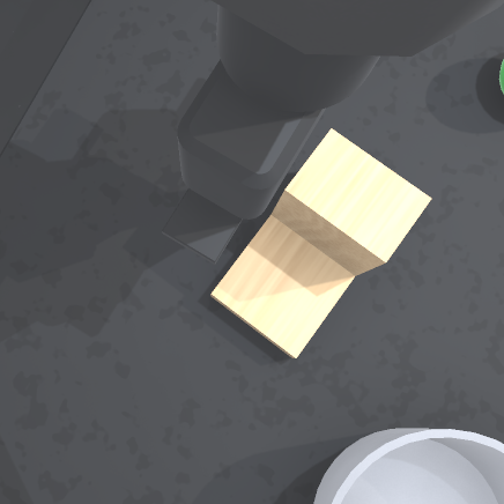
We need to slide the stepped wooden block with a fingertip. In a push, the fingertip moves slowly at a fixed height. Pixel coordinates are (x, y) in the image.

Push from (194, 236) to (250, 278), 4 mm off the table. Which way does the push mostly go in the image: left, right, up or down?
right

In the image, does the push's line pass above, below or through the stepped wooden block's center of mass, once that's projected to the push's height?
Below it

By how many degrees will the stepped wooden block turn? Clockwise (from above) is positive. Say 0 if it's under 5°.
-9
